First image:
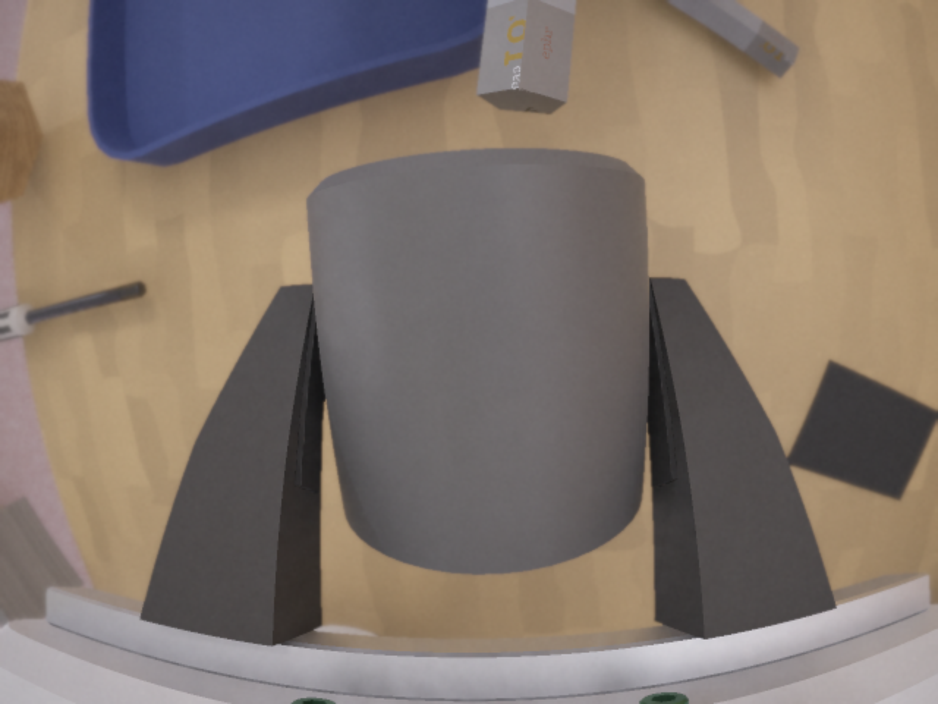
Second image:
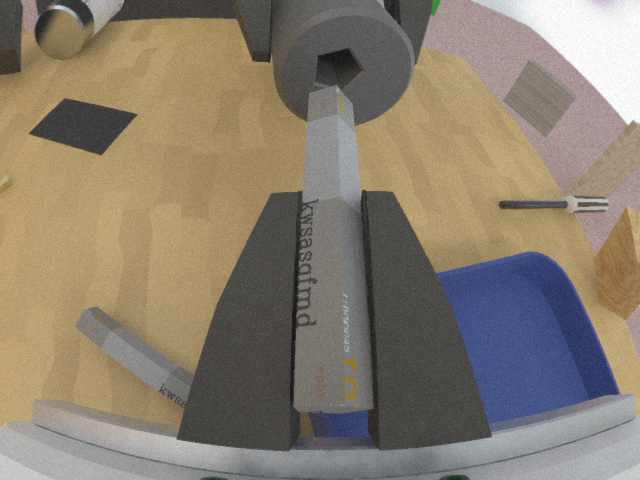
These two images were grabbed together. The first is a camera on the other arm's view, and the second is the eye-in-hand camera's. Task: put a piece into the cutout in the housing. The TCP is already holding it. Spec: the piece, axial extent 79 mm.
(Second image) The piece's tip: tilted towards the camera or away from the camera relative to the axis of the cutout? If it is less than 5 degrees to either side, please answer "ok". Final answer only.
ok
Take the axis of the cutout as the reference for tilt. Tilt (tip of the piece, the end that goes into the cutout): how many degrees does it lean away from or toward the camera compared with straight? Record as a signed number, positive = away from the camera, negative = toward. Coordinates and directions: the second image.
3.8°
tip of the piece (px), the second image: (328, 104)
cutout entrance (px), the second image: (337, 70)
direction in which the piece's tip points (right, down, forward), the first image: [-0.11, 0.97, 0.20]
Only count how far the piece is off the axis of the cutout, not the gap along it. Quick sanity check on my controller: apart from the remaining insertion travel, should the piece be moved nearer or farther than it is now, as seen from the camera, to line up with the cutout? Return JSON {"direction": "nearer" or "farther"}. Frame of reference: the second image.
{"direction": "nearer"}
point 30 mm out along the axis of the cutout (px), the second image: (361, 131)
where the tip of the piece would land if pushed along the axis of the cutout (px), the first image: (527, 176)
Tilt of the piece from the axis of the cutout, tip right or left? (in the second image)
right
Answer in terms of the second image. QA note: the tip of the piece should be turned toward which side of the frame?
Left
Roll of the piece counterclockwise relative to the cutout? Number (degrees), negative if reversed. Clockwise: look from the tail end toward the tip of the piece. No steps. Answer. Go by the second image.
7.8
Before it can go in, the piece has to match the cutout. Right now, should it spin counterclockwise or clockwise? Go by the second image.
clockwise
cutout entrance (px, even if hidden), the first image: (501, 173)
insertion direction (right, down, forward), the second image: [-0.16, -0.82, 0.54]
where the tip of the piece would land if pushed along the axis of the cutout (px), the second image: (322, 84)
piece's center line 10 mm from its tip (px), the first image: (529, 40)
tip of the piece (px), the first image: (522, 102)
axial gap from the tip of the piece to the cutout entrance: 11.2 mm
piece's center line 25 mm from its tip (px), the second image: (329, 162)
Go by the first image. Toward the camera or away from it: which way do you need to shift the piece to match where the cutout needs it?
Toward
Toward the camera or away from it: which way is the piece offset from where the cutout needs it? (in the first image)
Away
